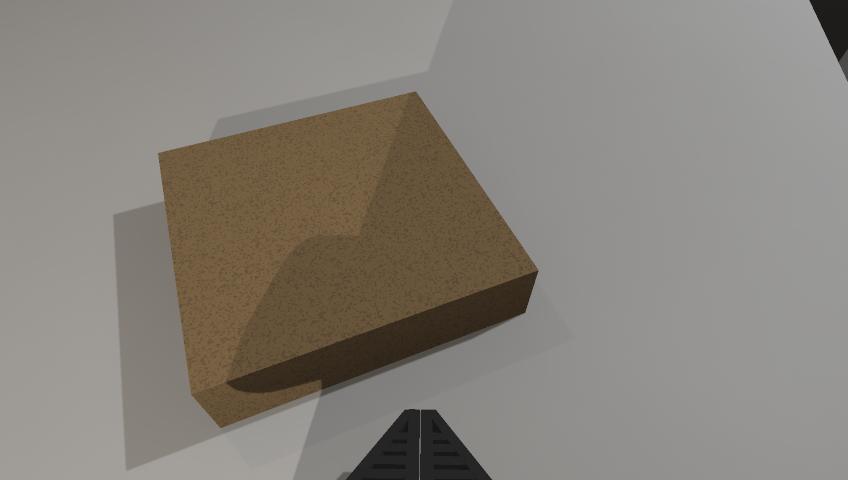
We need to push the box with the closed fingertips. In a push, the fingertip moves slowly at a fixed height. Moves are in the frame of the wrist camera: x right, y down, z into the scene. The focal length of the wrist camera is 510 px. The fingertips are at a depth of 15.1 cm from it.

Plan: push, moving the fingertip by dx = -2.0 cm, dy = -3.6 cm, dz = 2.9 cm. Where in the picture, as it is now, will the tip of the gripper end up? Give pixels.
(363, 291)

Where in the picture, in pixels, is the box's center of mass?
(335, 230)

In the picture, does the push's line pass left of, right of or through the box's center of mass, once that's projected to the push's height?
Through it

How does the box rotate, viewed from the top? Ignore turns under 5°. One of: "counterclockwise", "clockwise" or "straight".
straight

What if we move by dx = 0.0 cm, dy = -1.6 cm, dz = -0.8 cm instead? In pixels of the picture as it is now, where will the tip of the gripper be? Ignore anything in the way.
(420, 378)
